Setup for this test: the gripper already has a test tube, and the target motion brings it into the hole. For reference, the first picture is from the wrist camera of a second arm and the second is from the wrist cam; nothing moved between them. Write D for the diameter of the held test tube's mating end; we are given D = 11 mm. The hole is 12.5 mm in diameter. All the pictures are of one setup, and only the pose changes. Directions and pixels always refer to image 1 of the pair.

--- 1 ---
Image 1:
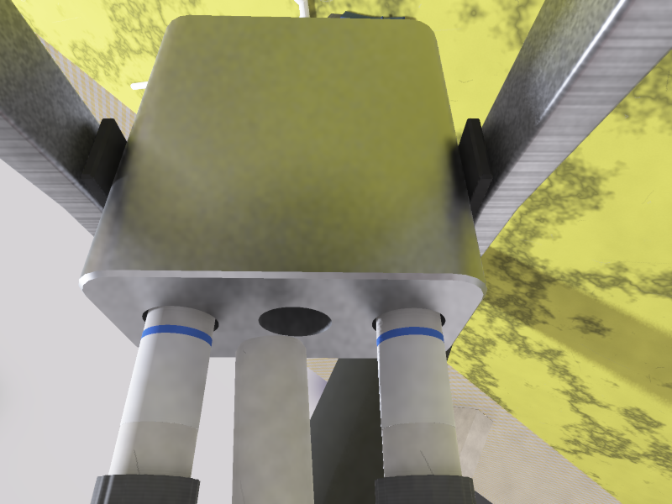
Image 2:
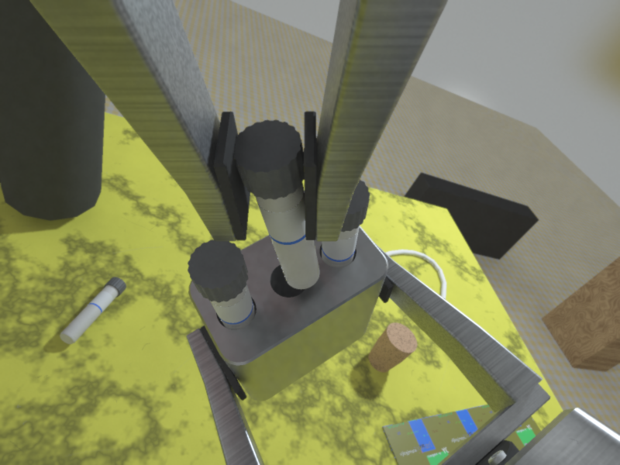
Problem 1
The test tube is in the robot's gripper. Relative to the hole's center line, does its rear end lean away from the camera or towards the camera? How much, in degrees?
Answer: 3 deg away

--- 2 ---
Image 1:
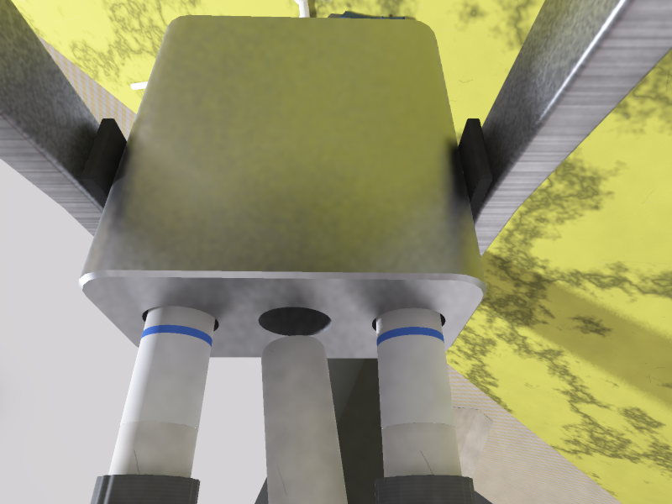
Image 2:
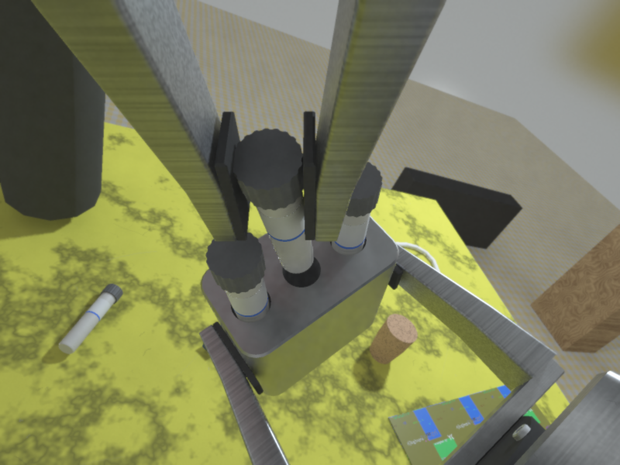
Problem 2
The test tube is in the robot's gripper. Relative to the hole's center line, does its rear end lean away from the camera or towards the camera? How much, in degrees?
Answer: 5 deg towards

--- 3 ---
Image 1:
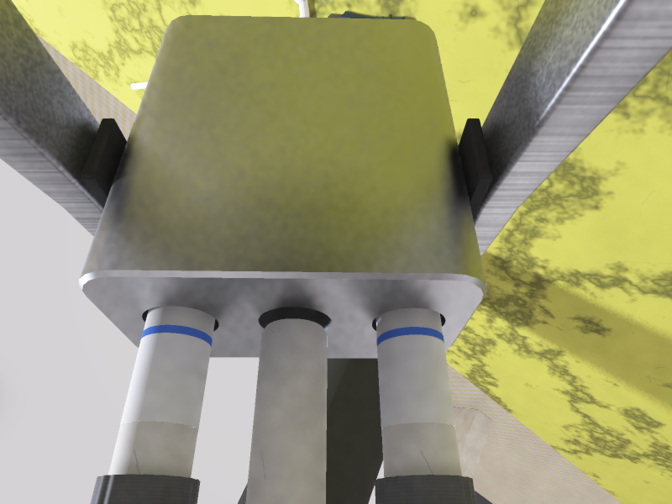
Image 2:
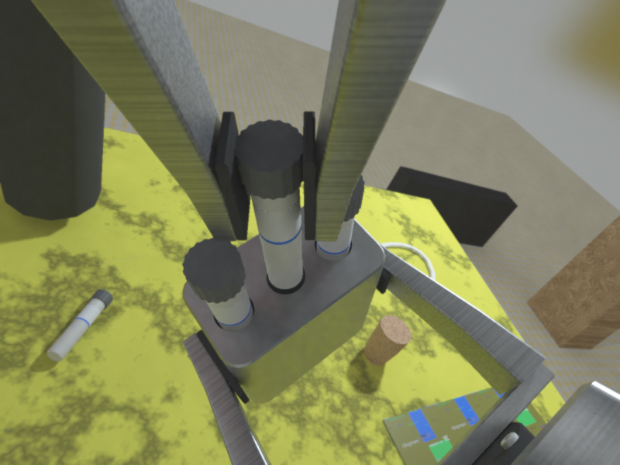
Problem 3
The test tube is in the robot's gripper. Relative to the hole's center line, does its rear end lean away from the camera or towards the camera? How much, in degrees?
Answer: 0 deg

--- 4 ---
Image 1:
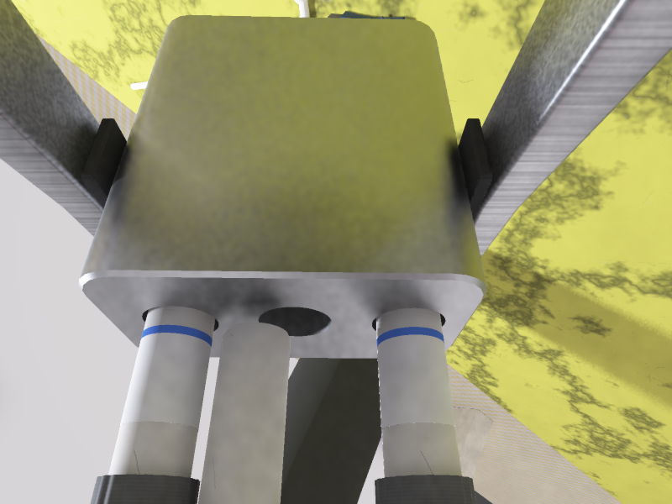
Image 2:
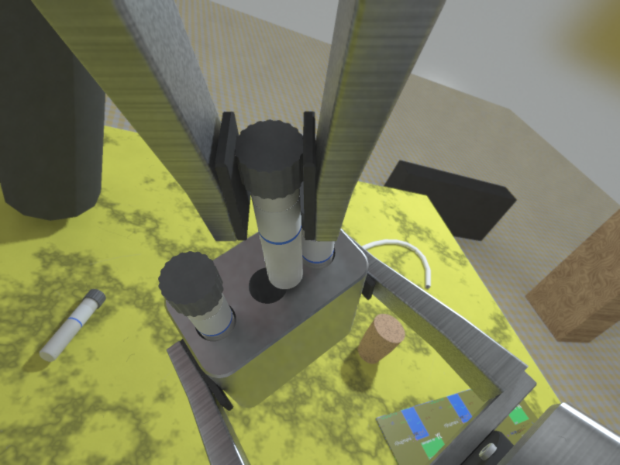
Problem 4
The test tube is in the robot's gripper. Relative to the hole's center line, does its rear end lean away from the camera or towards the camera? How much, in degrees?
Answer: 1 deg away
